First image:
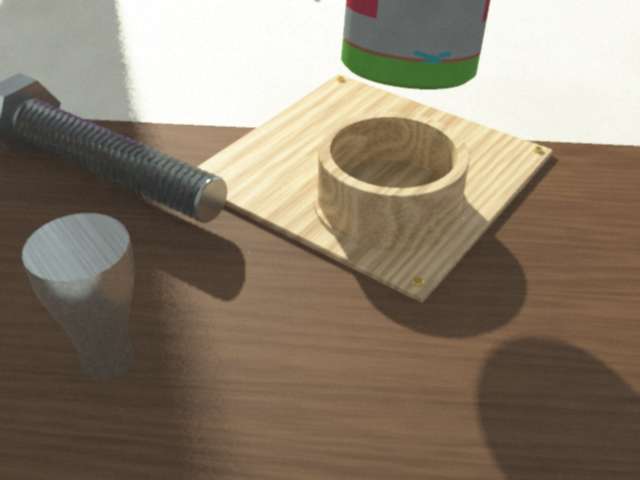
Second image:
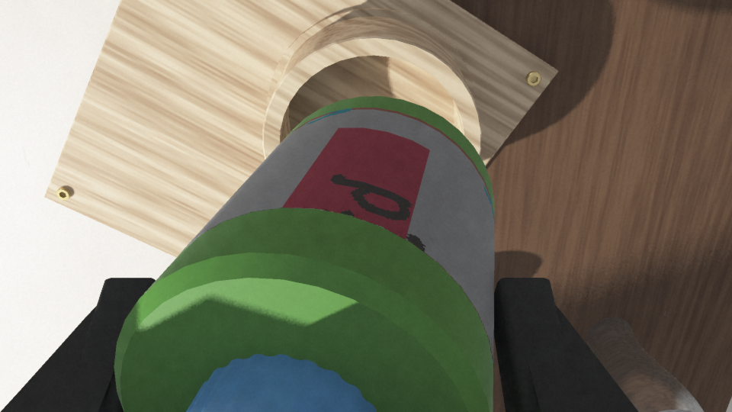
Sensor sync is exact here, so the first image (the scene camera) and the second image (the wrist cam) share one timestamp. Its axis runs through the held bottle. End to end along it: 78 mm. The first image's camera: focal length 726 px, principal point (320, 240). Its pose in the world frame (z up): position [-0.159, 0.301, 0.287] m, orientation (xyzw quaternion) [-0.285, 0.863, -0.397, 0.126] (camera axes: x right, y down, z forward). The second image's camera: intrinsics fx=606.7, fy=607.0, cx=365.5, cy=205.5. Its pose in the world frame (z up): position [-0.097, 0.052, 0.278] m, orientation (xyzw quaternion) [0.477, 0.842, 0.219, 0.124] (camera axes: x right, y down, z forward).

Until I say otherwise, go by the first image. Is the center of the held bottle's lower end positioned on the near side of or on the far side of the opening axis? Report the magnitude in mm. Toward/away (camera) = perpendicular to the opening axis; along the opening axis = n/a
near side, 1.3 mm
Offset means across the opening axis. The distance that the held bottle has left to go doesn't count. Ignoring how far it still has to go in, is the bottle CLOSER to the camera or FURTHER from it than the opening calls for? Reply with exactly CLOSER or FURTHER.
CLOSER
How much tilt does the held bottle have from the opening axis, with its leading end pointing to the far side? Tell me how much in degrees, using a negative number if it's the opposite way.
-11
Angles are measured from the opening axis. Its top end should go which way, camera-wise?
Toward the camera.
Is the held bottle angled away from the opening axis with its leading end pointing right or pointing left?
left
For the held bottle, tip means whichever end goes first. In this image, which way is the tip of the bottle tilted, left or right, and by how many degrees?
Left, 2 degrees
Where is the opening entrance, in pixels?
(393, 150)
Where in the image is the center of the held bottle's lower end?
(407, 69)
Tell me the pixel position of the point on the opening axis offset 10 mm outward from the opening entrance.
(395, 128)
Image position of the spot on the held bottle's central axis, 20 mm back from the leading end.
(415, 13)
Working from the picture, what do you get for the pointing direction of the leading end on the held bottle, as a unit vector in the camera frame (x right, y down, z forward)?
[-0.07, 0.86, 0.50]
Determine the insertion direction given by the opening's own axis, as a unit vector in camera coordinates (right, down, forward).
[-0.01, 0.76, 0.65]
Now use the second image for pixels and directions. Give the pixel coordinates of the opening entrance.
(372, 147)
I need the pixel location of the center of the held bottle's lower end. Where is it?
(379, 203)
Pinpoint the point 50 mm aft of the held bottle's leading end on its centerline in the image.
(322, 350)
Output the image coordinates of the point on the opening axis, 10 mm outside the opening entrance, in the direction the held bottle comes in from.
(372, 162)
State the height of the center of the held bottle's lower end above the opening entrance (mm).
36.1 mm
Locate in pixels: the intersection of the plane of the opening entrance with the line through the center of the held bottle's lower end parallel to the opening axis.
(377, 138)
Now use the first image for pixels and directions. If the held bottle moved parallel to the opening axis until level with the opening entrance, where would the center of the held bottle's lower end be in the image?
(399, 152)
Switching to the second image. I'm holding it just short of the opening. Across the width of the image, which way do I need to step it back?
To the left.
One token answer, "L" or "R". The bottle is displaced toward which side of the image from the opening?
R
